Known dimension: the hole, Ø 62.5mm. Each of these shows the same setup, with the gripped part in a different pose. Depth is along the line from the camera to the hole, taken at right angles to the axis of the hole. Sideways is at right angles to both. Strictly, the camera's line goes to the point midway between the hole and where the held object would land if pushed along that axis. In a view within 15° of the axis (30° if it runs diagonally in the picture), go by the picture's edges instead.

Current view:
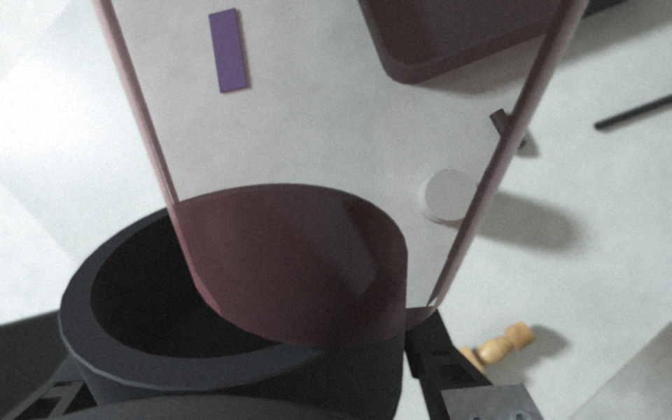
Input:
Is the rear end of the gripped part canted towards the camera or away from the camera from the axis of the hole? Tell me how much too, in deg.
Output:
3° towards
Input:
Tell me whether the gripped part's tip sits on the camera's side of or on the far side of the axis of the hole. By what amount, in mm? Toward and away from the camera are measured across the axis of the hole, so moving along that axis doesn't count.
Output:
9.4 mm to the camera's side
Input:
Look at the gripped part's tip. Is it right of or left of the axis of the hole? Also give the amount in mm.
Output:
16.9 mm right

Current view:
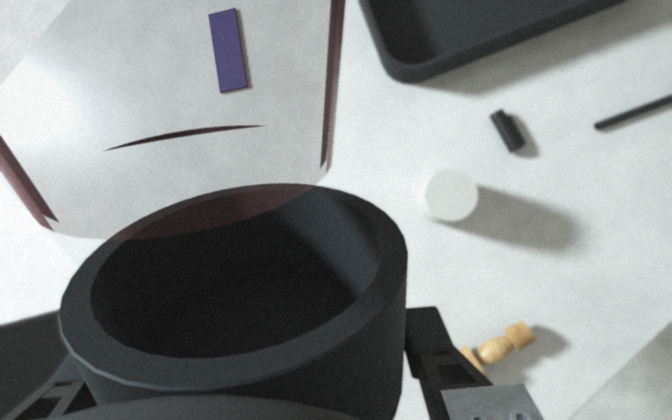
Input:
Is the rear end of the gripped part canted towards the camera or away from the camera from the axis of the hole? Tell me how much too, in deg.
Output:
0°
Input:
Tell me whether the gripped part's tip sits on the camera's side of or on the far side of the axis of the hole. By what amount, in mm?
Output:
2.5 mm to the camera's side
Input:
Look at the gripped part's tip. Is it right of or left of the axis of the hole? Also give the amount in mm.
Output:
6.2 mm left

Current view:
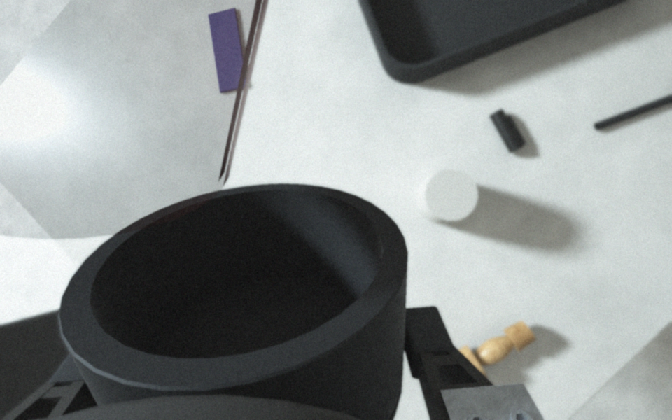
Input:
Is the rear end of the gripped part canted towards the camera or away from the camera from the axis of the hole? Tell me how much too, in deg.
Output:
12° towards
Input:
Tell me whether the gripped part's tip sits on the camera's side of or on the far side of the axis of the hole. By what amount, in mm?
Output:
12.3 mm to the far side
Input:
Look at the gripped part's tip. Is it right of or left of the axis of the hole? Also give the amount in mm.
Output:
23.6 mm left

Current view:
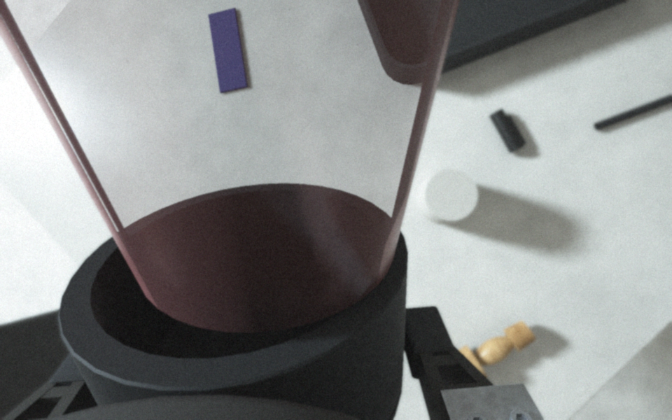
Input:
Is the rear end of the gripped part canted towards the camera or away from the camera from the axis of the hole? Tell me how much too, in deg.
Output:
2° towards
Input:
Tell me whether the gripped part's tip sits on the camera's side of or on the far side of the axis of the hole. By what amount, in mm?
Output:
5.1 mm to the camera's side
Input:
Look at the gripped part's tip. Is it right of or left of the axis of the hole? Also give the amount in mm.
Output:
5.9 mm right

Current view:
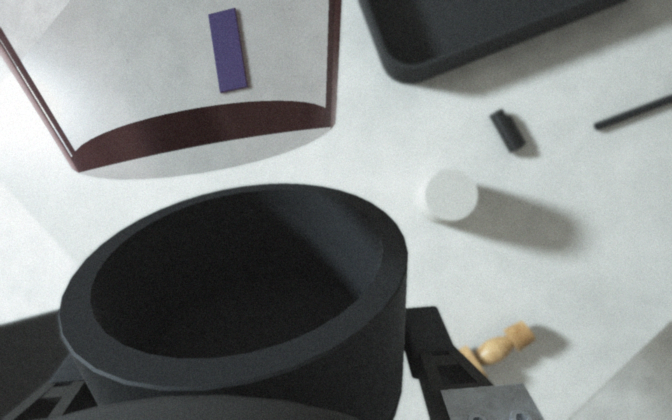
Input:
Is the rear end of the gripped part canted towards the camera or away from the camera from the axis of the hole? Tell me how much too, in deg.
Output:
1° away
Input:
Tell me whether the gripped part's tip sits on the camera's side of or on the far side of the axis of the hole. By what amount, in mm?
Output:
6.8 mm to the far side
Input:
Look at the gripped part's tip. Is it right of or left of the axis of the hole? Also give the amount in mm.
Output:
1.9 mm left

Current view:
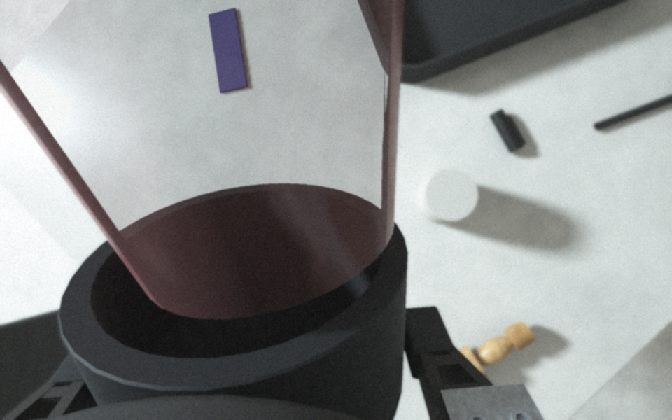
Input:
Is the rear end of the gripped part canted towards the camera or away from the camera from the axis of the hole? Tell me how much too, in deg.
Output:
3° away
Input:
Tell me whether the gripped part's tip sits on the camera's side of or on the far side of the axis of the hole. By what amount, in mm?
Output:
4.6 mm to the camera's side
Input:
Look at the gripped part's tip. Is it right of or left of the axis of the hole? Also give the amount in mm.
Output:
6.1 mm right

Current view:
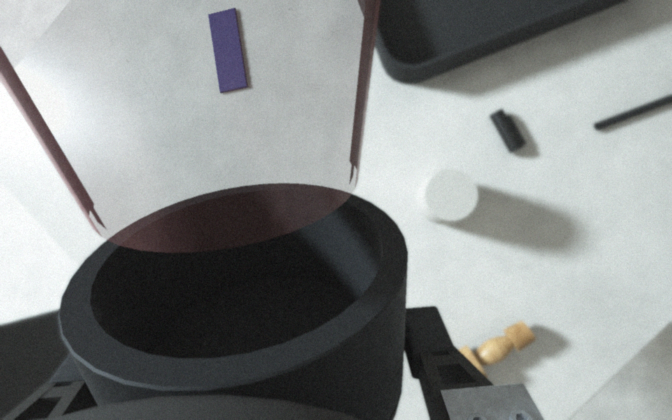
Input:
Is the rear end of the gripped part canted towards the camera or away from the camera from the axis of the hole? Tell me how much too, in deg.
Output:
0°
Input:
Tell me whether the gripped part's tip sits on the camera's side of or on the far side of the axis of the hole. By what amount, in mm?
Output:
0.0 mm
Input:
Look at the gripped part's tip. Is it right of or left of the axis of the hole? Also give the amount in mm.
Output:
0.0 mm
